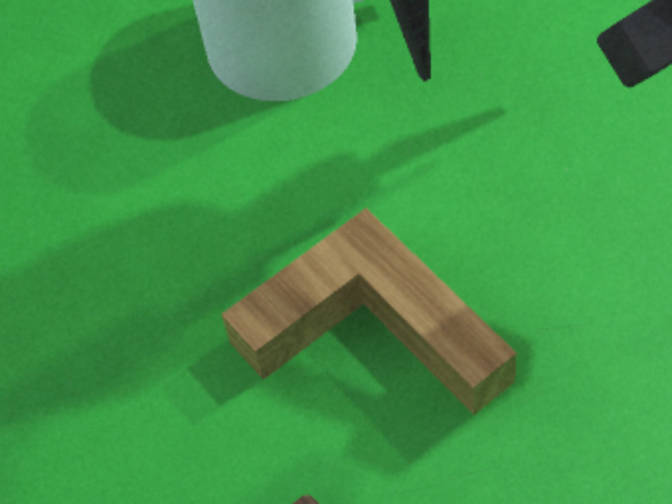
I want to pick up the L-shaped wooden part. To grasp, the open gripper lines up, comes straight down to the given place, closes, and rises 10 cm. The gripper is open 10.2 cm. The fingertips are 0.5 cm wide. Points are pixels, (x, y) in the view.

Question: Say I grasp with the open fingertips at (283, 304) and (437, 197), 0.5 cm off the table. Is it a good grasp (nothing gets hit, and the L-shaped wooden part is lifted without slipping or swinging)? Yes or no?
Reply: No
